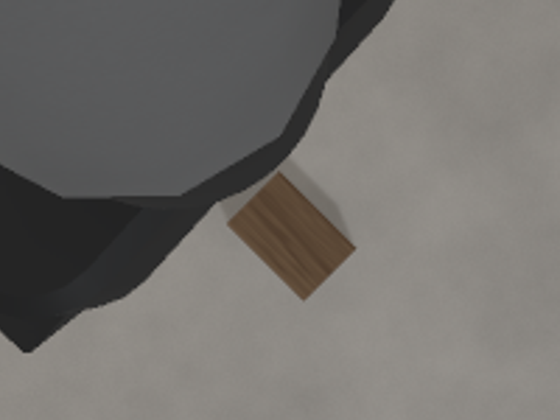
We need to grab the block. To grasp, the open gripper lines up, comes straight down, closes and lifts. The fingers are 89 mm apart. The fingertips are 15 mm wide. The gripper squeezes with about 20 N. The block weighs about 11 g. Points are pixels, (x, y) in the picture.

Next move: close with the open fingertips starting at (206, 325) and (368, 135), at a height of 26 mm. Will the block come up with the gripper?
No
